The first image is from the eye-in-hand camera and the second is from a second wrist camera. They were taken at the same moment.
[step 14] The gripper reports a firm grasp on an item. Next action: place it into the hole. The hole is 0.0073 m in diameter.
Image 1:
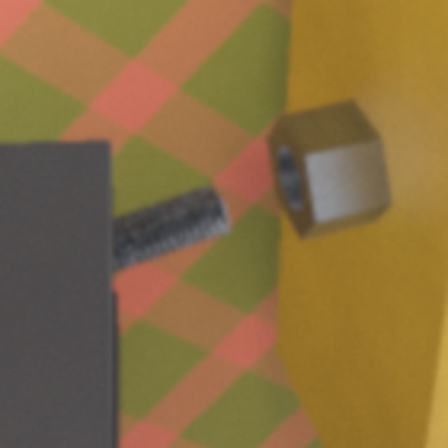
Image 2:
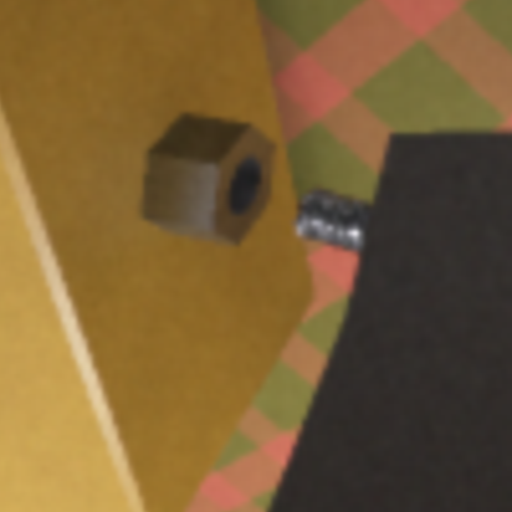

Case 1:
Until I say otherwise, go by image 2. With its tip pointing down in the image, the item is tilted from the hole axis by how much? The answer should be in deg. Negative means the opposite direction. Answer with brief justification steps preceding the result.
Tip at (309, 211)
10 mm back along its center line: (383, 233)
If it were straight, that would be at (388, 226)
The difference has a component of 7.3 px down in the image
At about 9.17 px/mm, that's 7.3 / 9.17 = 0.8 mm
Its rear end leans asin(0.8 / 10) = 5° that way, so its tip points up in the image
So: -5
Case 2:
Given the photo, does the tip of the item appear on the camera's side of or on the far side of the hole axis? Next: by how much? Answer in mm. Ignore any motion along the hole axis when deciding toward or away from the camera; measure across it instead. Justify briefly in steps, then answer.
Image 2: tip at (309, 211), hole at (245, 185)
Image 1: tip at (218, 208), hole at (290, 178)
Let g be the gap along the axis, d the offset away from image 2's camera, and s the offset downward in image 2
s ≈ 1.6 mm
In image 2 it looks 7.9 mm out along the axis: 0.88 g + 0.47 d = 7.9
In image 1 it looks 1.4 mm across the axis (down is positive): -1.0 d + 0.06 s = 1.4
Solving: g = 9.7 mm, d = -1.3 mm
So: camera's side, 1.3 mm
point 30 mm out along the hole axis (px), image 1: (37, 237)
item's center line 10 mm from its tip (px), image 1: (137, 237)
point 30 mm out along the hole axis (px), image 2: (479, 228)
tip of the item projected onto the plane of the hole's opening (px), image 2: (236, 198)
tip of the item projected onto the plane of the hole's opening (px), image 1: (297, 189)
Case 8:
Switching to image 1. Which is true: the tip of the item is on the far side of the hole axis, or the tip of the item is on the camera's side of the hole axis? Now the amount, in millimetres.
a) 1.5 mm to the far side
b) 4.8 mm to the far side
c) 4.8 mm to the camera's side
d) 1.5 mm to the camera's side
d
